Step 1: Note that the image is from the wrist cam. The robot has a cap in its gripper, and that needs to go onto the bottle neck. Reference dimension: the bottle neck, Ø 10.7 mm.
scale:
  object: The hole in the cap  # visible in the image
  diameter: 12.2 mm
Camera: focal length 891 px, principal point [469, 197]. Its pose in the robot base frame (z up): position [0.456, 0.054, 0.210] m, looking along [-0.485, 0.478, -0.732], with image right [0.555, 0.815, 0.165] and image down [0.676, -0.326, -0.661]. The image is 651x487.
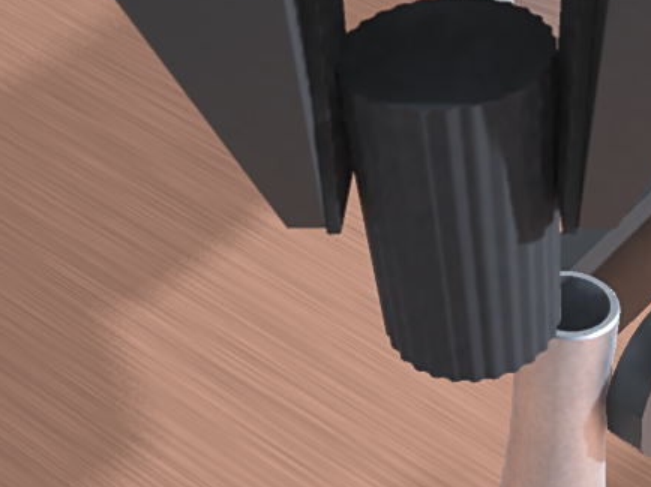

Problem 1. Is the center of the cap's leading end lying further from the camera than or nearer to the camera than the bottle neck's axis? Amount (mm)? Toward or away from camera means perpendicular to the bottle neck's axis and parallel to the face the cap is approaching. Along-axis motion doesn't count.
nearer, 8 mm
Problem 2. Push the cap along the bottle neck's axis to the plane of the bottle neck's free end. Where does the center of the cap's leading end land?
[472, 352]
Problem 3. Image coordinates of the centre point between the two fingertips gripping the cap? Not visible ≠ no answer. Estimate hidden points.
[453, 194]
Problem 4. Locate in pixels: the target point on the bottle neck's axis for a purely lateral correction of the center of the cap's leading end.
[570, 263]
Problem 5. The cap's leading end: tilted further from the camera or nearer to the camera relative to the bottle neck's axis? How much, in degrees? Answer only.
further, 6°
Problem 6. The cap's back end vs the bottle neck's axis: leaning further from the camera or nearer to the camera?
nearer
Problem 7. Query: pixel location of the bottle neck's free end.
[567, 302]
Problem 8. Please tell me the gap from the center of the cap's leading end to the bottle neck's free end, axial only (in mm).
5 mm
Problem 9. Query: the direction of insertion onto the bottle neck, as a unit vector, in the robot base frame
[0.28, 0.00, -0.96]
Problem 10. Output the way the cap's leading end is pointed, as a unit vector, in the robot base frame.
[0.25, 0.12, -0.96]
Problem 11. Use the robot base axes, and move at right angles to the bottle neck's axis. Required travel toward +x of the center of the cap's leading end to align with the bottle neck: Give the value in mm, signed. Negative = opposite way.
0
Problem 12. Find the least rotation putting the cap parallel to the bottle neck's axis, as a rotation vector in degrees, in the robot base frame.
[-6, -2, -2]
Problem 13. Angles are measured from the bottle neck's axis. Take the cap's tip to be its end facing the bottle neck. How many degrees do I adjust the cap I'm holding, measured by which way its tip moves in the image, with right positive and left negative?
-4°
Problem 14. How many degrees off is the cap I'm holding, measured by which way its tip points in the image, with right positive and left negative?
4°
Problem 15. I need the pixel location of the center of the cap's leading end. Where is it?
[472, 312]
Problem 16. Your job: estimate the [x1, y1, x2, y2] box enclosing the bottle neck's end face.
[515, 269, 619, 338]
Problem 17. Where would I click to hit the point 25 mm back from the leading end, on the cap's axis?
[448, 83]
